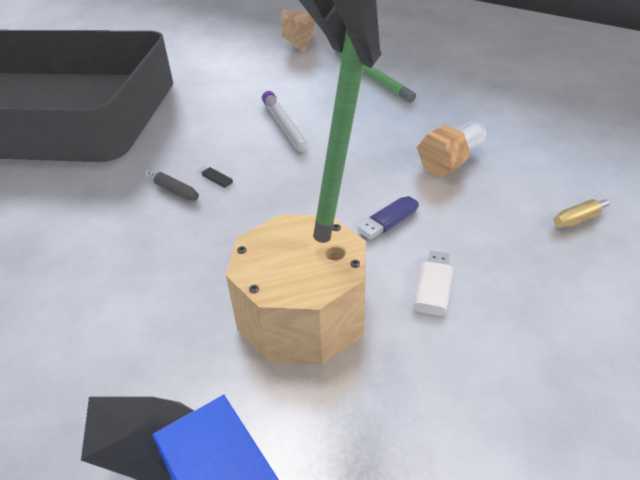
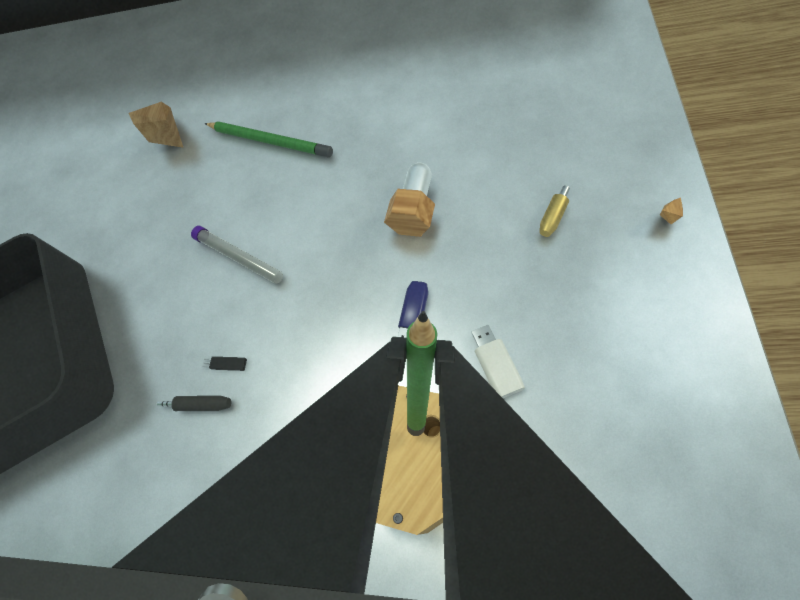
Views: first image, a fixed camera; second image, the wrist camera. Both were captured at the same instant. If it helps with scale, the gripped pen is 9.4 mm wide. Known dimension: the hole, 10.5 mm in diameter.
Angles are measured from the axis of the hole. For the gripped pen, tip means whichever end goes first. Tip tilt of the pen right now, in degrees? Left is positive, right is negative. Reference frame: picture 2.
+9.1°
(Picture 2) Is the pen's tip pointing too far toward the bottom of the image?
Yes
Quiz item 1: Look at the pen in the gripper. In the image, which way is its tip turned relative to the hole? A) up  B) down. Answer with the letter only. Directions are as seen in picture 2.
B
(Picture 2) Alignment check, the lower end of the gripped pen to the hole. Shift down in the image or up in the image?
up
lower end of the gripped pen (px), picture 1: [321, 237]
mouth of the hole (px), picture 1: [335, 252]
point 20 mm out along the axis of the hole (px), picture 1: [334, 223]
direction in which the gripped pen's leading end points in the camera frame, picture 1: [-0.12, 0.72, 0.68]
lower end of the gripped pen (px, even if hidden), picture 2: [415, 427]
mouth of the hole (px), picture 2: [431, 426]
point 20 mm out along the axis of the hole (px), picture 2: [426, 419]
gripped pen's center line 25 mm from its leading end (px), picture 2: [416, 414]
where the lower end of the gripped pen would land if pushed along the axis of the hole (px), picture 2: [418, 430]
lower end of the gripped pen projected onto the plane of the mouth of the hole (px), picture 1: [322, 249]
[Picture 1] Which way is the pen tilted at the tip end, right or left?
Left
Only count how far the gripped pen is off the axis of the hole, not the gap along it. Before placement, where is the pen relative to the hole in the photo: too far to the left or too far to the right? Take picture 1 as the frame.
It's too far to the left.
